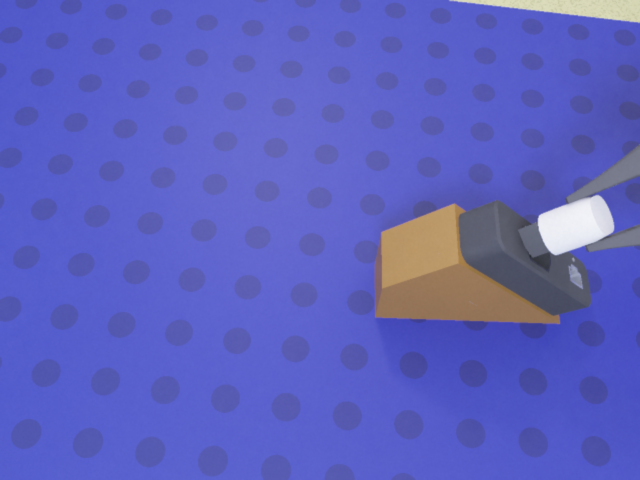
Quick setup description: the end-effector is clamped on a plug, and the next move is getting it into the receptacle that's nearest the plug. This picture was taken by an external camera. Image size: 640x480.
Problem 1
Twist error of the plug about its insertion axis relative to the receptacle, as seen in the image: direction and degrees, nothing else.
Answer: counterclockwise 32°

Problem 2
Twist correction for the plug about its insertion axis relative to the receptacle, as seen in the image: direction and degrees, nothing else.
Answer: clockwise 32°

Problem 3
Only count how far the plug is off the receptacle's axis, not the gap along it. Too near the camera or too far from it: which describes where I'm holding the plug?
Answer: Too near the camera.

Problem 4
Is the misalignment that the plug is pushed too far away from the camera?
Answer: No
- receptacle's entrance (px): (537, 250)
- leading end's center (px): (532, 240)
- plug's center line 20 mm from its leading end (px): (571, 226)
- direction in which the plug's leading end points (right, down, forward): [-0.71, 0.33, 0.62]
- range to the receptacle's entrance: 36.5 cm
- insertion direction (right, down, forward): [-0.73, 0.30, 0.62]
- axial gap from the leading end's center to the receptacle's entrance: 1.6 mm
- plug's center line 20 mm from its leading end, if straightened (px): (572, 227)
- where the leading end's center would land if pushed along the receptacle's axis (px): (529, 241)
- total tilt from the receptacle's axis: 2°
